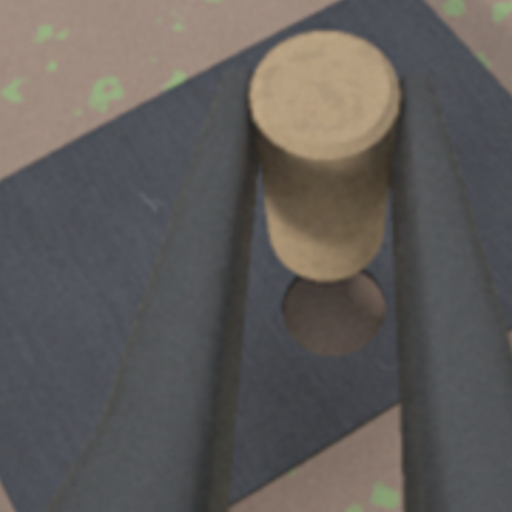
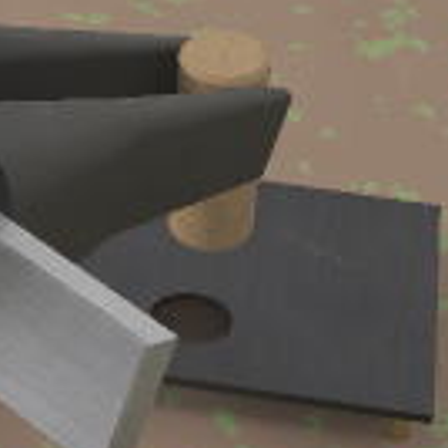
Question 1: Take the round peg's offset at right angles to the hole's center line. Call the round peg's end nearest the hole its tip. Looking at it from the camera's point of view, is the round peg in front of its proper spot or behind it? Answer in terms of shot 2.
behind
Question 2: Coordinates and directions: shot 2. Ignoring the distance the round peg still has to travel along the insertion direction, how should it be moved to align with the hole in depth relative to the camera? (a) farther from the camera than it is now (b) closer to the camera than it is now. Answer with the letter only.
b
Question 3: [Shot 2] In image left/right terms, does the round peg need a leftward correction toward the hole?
Yes
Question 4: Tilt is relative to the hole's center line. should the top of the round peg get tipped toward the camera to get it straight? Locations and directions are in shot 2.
no
